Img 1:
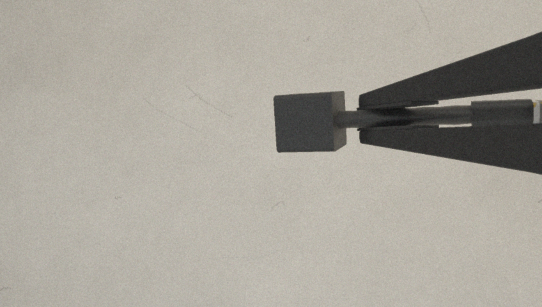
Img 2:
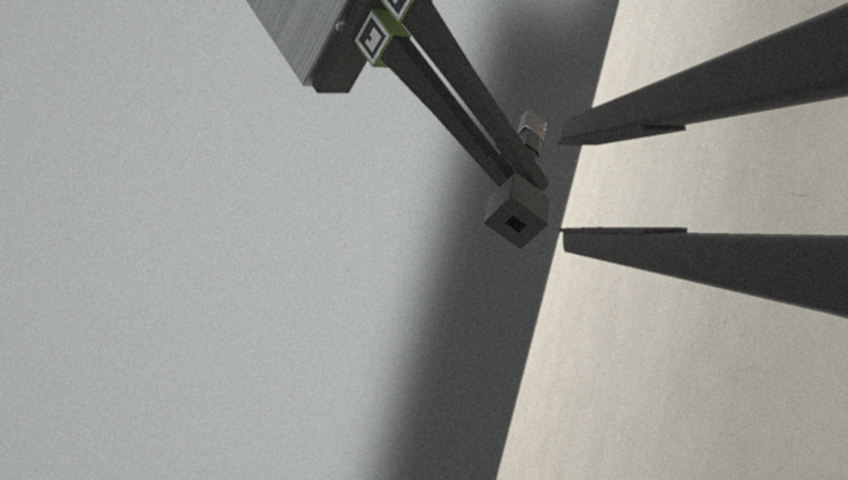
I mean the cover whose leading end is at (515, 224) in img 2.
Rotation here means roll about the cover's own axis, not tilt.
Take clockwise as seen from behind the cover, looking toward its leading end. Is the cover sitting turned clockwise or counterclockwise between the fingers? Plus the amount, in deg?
counterclockwise, 6°
